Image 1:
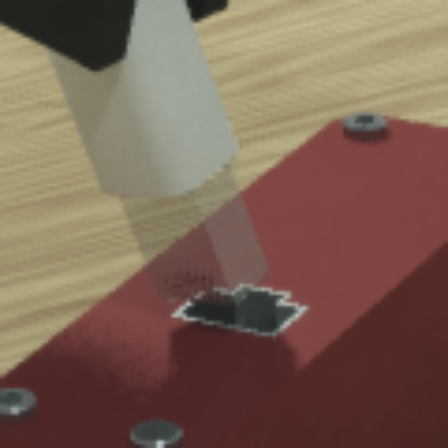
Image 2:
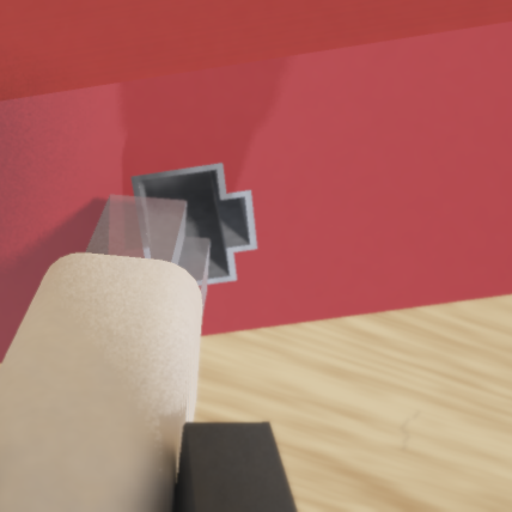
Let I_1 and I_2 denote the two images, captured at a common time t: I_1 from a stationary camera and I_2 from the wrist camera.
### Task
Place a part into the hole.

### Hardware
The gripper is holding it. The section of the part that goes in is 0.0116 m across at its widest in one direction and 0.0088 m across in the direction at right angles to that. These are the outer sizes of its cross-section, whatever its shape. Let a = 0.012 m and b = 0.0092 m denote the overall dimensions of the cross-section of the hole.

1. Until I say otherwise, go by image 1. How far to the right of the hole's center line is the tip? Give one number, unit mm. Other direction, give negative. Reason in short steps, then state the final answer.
Tip at (214, 287), hole at (240, 311)
Gap along the axis ≈ 4.6 mm
Pushed straight in, it lands at (216, 324)
Its miss has a component of 24.0 px left
Scale that way ≈ 8.94 px/mm
Offset = 24.0 / 8.94 = 2.7 mm
=> -2.7
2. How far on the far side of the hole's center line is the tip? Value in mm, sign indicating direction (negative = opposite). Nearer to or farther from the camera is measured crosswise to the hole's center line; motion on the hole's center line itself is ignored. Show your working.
Image 1: tip at (214, 287), hole at (240, 311)
Image 2: tip at (145, 257), hole at (185, 229)
Let g be the gap along the axis, d the offset away from image 1's camera, and s the offset to the right in image 1
s ≈ -2.7 mm
In image 1 it looks 2.9 mm out along the axis: 0.9 g + 0.44 d = 2.9
In image 2 it looks -3.8 mm across the axis (right is positive): 0.86 d + 0.5 s = -3.8
Solving: g = 4.6 mm, d = -2.8 mm
=> -2.8
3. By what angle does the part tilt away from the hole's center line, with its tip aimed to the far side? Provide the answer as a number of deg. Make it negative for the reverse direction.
1
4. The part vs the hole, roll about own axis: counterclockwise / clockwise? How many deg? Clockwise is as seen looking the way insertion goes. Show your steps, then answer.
Across its tip, its midline runs from (190, 308) to (238, 266)
Matched to the hole, that would run from (196, 308) to (233, 266)
So it's rolled about 10° clockwise
=> Clockwise, 10°
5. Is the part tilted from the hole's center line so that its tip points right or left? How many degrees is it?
Right, 16°
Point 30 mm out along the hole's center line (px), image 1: (228, 65)
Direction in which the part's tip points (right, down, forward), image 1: [0.30, 0.87, 0.38]
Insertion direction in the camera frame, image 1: [0.03, 0.93, 0.37]
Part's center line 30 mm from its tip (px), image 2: (85, 456)
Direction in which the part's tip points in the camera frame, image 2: [0.19, -0.34, 0.92]
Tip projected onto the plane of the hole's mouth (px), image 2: (142, 227)
